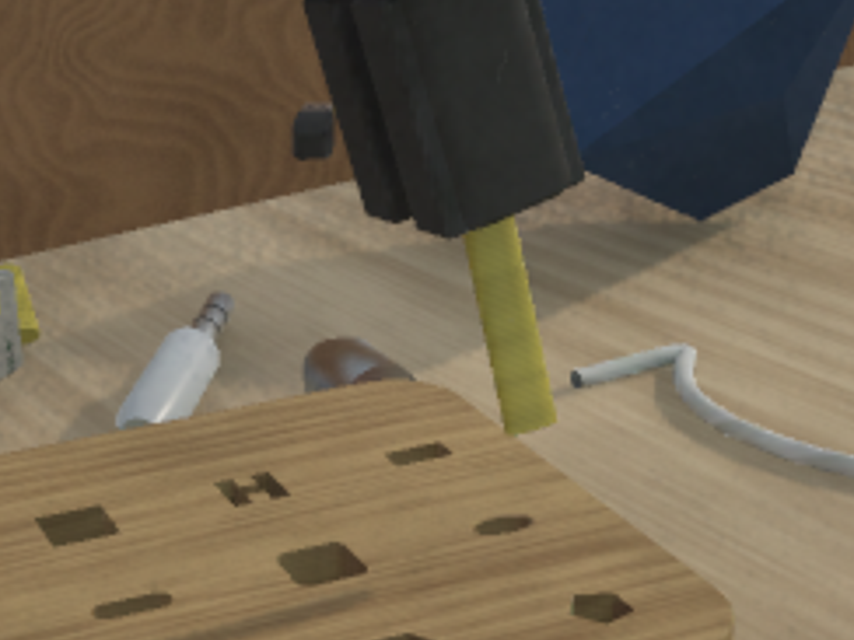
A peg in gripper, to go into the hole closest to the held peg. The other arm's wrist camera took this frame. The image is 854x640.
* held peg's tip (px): x=531, y=428
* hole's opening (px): x=501, y=524
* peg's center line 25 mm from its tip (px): x=492, y=245
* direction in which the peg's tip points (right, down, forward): [0.24, 0.96, 0.14]
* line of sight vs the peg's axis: 78 deg
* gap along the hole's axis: 15.2 mm
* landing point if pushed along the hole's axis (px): x=531, y=530
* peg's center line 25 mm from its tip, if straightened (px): x=532, y=249

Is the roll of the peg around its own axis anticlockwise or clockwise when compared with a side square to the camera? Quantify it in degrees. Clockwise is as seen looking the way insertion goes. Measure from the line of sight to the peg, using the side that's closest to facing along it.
Can't tell exactly from this view: somewhere between 1 deg anticlockwise and 30 deg anticlockwise. I'd look again from closer, or from another side.

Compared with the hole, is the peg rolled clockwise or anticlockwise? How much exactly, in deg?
Unclear from this view: probably between 18 deg clockwise and 10 deg anticlockwise. A closer look or another angle would help.

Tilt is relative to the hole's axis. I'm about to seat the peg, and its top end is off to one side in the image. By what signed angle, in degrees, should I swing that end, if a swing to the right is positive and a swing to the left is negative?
12°

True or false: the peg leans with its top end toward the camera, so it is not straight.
False

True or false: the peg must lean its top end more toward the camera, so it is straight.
True
